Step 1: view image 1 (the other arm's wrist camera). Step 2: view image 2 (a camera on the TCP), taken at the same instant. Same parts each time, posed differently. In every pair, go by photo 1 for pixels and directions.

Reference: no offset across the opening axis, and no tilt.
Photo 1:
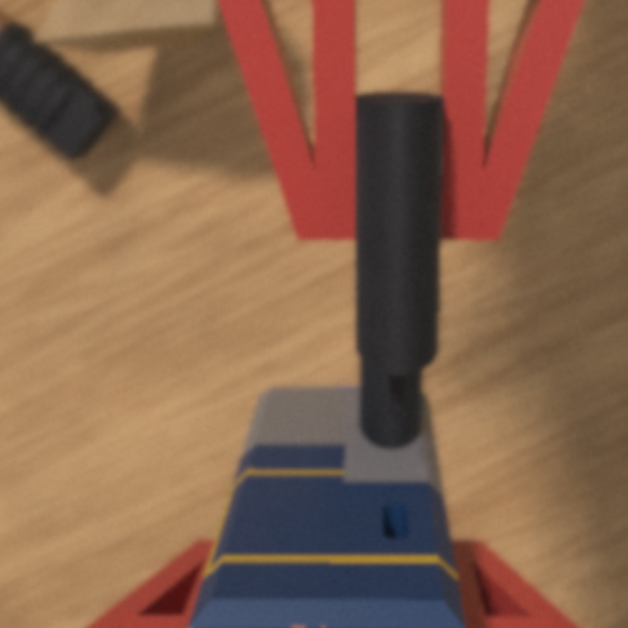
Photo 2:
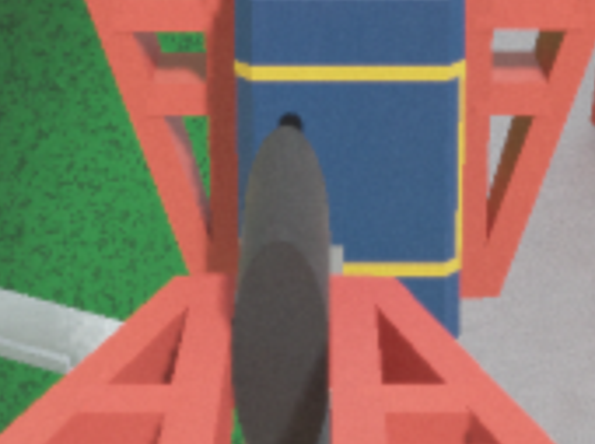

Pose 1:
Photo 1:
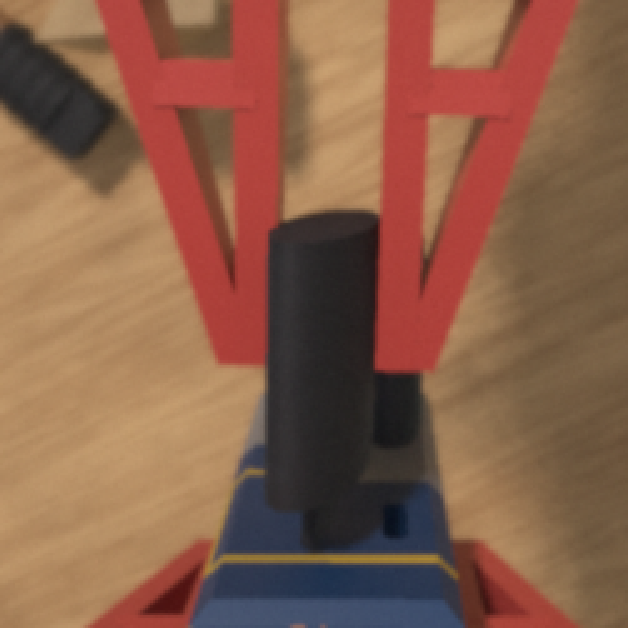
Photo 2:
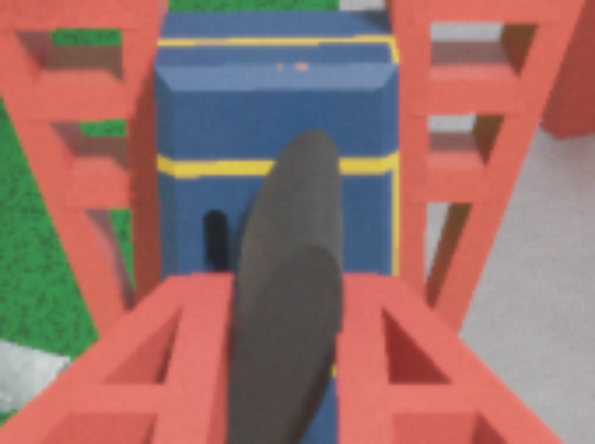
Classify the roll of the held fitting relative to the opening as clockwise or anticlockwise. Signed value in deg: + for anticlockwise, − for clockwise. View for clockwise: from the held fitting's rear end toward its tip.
-16
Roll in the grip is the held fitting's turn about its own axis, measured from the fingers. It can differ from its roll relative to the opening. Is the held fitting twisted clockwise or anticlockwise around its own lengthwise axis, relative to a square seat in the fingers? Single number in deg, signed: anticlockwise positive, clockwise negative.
-16
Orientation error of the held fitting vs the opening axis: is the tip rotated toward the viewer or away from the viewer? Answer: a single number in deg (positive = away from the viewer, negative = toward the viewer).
0
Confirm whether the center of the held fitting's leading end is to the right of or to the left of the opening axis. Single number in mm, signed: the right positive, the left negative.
-6
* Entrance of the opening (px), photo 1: [395, 521]

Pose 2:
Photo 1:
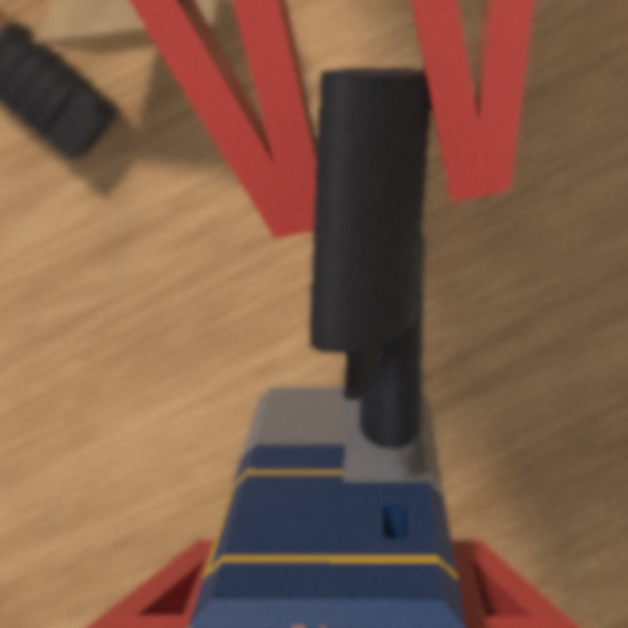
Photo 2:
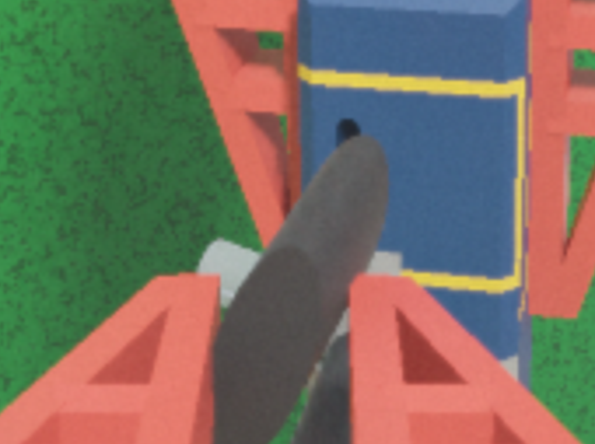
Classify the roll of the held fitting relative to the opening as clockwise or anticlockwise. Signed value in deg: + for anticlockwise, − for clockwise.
-18
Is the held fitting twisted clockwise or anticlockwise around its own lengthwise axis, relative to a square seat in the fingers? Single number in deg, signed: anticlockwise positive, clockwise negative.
-18
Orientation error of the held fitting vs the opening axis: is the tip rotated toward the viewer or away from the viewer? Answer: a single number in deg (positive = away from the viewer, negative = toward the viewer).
1
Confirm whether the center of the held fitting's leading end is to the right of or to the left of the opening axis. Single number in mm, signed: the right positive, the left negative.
-3
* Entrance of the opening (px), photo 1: [395, 521]

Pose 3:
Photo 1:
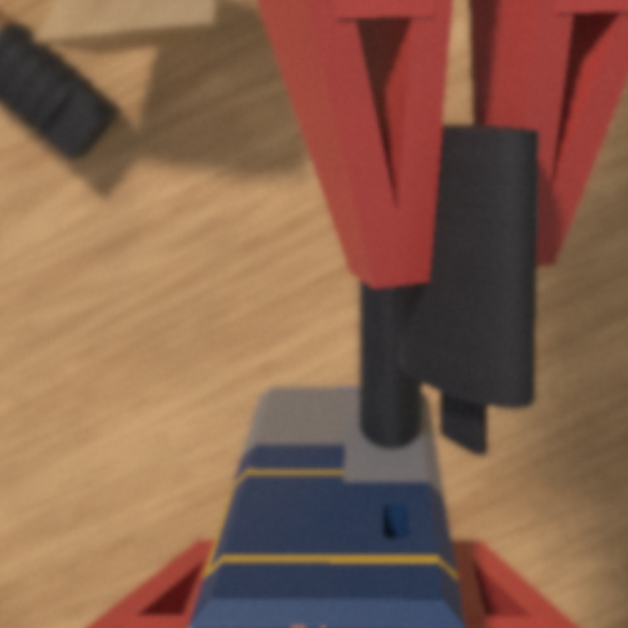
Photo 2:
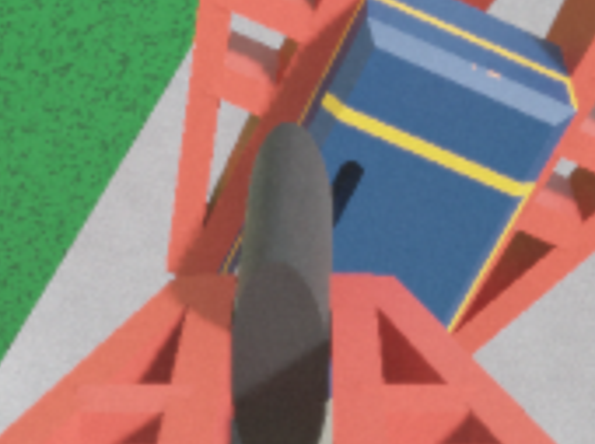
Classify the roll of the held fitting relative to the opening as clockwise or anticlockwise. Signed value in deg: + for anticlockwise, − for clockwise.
25
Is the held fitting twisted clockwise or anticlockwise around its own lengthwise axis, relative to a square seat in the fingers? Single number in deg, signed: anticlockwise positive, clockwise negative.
0
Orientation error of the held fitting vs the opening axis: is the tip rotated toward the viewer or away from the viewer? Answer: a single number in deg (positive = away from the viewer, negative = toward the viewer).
-1
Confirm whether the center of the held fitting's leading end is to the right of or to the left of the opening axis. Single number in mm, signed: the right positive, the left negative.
6
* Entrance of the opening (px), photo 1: [395, 521]

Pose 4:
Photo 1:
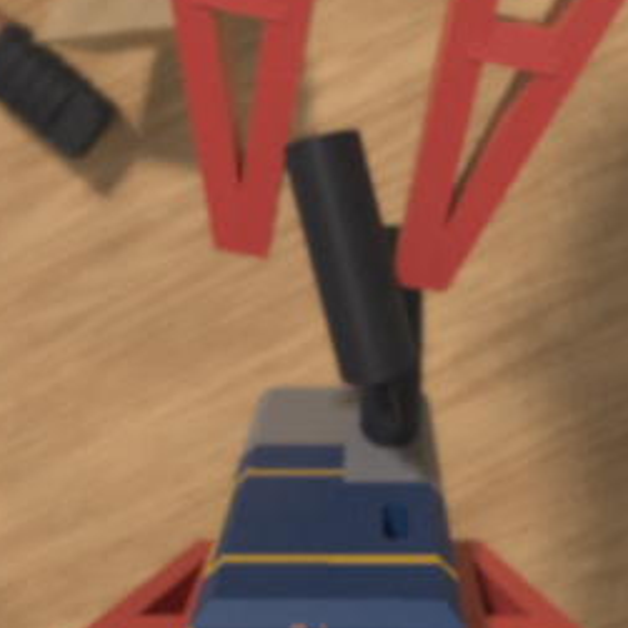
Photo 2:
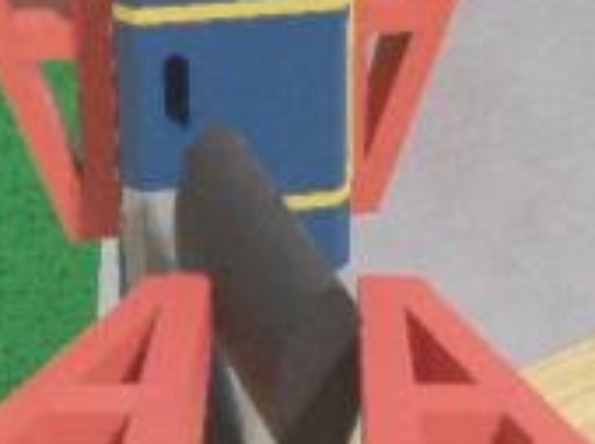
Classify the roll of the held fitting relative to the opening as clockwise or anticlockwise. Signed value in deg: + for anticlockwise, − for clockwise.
0
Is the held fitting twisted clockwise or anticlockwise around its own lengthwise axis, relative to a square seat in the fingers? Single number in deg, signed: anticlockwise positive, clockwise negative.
-3
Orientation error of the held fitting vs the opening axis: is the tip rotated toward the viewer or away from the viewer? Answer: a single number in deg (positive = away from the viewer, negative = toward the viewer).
-8
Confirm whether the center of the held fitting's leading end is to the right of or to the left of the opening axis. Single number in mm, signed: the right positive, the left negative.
0
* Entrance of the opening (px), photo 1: [395, 521]

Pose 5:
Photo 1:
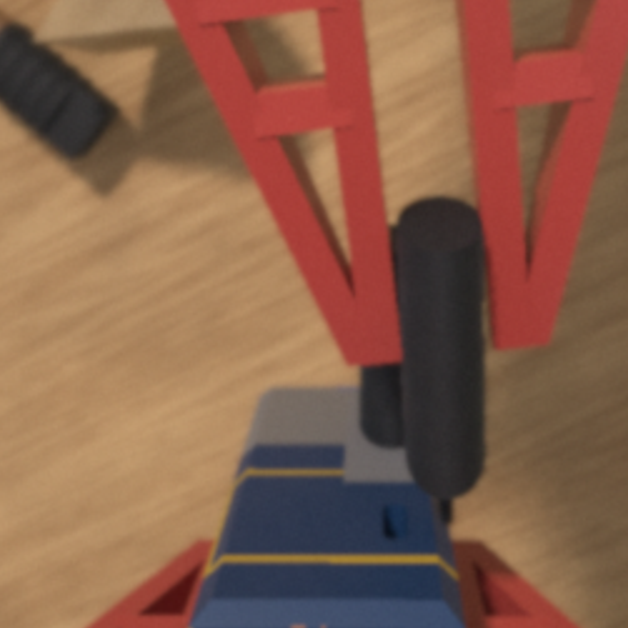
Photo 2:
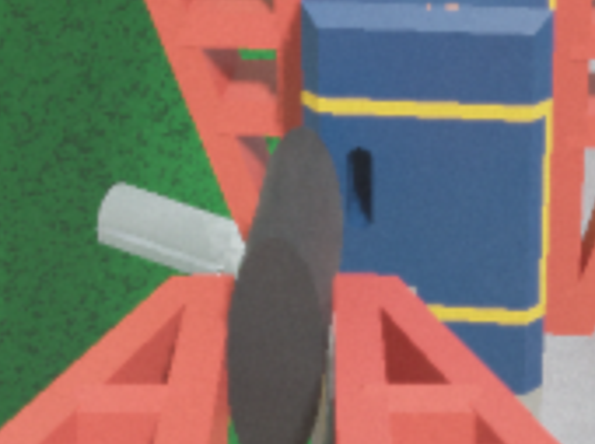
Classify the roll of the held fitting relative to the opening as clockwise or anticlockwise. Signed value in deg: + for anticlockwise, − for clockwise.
-2
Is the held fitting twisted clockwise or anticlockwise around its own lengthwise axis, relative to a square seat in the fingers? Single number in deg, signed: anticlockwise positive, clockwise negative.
-2
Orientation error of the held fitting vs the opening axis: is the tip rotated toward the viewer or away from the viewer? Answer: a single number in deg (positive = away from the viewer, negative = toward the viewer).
5
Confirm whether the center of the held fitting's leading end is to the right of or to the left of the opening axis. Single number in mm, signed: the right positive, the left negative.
4
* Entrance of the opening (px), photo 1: [395, 521]
